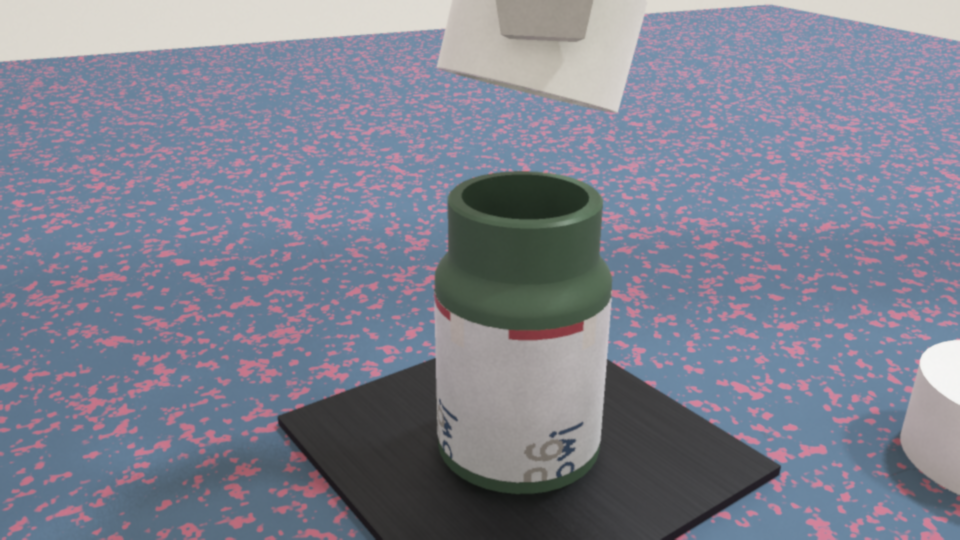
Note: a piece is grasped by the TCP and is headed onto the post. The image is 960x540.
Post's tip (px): [525, 195]
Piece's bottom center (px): [526, 91]
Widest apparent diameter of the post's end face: 149 px
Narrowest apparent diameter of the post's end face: 53 px
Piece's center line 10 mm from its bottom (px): [536, 50]
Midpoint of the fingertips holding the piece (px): [552, 20]
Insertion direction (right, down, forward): [0.00, 0.90, 0.43]
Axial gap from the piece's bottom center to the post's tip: 25.5 mm
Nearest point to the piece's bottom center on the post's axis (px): [527, 96]
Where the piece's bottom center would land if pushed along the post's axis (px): [524, 187]
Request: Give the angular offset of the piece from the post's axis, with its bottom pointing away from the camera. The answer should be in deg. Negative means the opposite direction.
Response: -15
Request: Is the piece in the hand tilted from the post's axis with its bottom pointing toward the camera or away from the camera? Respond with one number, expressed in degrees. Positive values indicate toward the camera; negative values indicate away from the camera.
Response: 15
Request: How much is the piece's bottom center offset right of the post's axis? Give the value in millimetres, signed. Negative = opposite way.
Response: -0.3
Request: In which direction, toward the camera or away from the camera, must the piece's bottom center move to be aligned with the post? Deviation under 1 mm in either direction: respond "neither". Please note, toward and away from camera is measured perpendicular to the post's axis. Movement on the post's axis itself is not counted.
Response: Toward
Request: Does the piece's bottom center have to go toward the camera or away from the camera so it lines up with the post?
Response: Toward
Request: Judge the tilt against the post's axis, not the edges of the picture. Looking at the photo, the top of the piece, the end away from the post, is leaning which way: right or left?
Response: right
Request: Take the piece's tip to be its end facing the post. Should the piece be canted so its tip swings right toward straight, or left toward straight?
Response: Right
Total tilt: 20°
